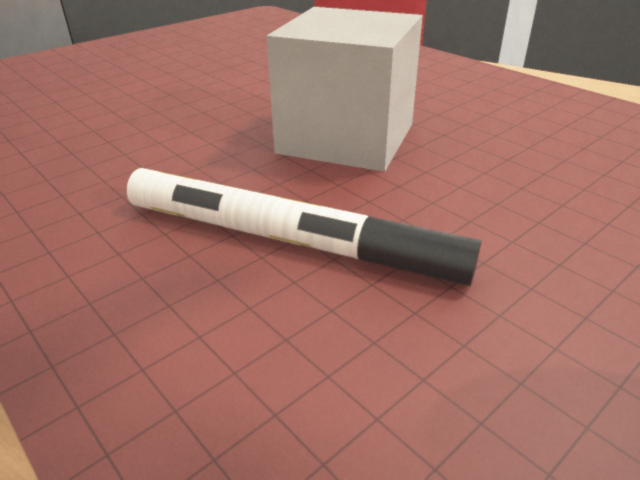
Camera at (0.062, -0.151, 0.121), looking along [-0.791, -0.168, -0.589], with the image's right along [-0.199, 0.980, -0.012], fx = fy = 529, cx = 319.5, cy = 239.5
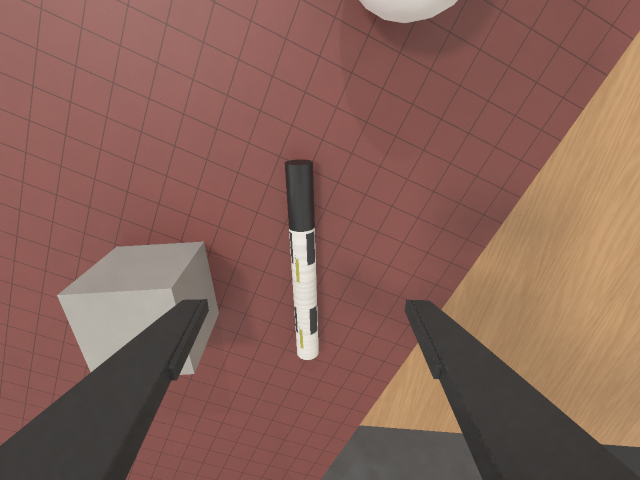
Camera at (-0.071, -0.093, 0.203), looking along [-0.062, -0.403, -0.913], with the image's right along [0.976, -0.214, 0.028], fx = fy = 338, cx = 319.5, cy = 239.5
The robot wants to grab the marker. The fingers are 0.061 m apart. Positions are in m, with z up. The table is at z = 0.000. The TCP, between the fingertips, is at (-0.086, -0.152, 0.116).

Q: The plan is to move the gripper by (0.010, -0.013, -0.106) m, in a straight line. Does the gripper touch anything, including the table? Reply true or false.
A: false

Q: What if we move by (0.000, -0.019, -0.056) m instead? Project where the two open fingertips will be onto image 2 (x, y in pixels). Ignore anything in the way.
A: (253, 268) and (379, 269)

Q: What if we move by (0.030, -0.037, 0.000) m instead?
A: (328, 374) and (501, 373)
